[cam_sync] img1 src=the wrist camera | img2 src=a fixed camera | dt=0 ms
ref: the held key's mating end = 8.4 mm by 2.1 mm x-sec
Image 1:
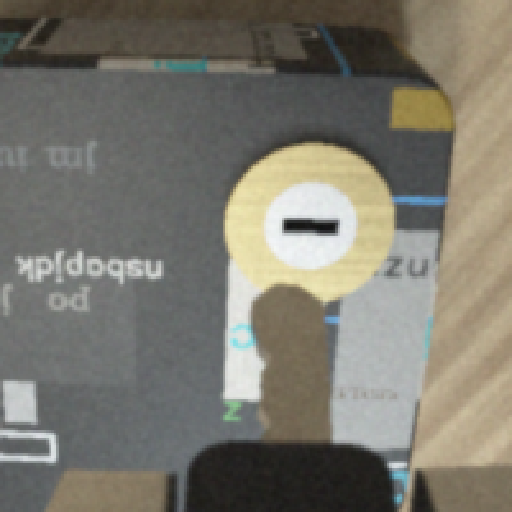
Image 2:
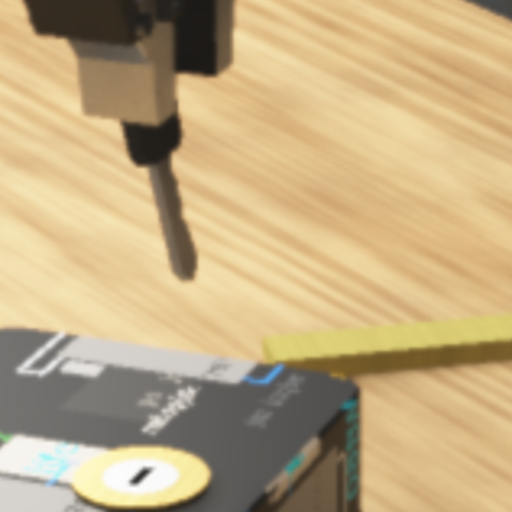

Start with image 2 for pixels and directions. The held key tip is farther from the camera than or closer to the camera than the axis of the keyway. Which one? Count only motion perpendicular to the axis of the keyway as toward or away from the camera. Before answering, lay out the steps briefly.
Image 2: leading end at [188, 280], keyway at [140, 476]
Image 1: leading end at [285, 290], keyway at [310, 226]
Let g be the gap along the axis, d the offset away from image 2's camera, and s the offset to the right in image 2
s ≈ 10.5 mm
In image 2 it looks 37.8 mm out along the axis: 0.9 g + 0.44 d = 37.8
In image 1 it looks -4.7 mm across the axis (right is positive): -0.99 d - 0.12 s = -4.7
Solving: g = 40.3 mm, d = 3.5 mm
Final answer: Farther
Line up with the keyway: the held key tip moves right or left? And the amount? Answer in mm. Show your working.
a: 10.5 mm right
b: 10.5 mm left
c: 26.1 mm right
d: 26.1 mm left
Leading end at [188, 280], keyway at [140, 476]
Gap along the axis ≈ 40.4 mm
Pushed straight in, it lands at [193, 467]
Its miss has a component of 53.4 px right
Scale that way ≈ 5.1 px/mm
Offset = 53.4 / 5.1 = 10.5 mm
Final answer: b
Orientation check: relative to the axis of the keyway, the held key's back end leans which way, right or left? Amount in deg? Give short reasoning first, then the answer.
Leading end at [188, 280]
30 mm back along its center line: [153, 132]
If it were straight, that would be at [184, 134]
The difference has a component of 31.2 px left
At about 5.31 px/mm, that's 31.2 / 5.31 = 5.9 mm
Its back end leans asin(5.9 / 30) = 11° that way, so its leading end points right
Final answer: Left, 11 degrees
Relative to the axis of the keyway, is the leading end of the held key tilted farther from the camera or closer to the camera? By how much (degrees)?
Closer, 8 degrees
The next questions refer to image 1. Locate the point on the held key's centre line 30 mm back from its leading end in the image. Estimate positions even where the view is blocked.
[289, 493]
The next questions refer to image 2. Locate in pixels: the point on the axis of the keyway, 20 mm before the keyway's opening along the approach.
[137, 384]
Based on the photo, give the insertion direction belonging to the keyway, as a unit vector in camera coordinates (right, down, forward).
[-0.03, 0.91, 0.42]
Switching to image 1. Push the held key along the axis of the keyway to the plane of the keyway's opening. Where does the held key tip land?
[265, 175]
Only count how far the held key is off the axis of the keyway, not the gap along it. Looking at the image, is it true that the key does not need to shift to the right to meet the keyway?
No
